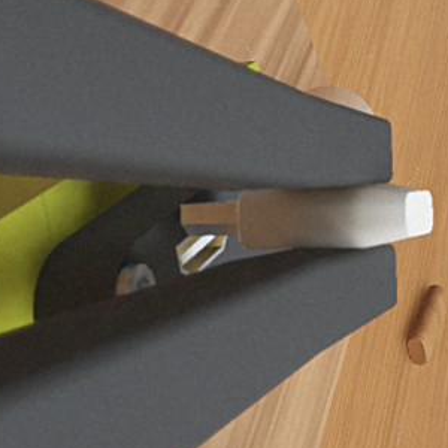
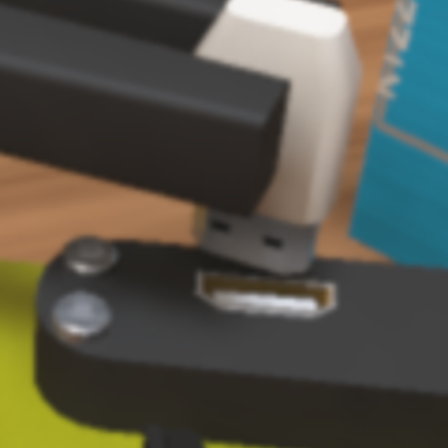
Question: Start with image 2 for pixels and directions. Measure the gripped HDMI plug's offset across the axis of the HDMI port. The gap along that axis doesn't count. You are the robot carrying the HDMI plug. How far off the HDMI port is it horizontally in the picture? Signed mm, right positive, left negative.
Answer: -3 mm
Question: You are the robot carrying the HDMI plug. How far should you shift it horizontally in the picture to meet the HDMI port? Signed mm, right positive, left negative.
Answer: +3 mm
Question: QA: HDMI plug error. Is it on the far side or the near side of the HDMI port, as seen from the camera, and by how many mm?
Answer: Far side, 5 mm
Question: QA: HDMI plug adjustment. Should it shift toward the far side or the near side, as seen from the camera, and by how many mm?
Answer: Near side, 5 mm
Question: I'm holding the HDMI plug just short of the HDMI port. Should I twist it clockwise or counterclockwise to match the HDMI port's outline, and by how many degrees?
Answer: Counterclockwise, 19 degrees.
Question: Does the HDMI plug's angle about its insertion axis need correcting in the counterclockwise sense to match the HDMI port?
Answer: Yes.
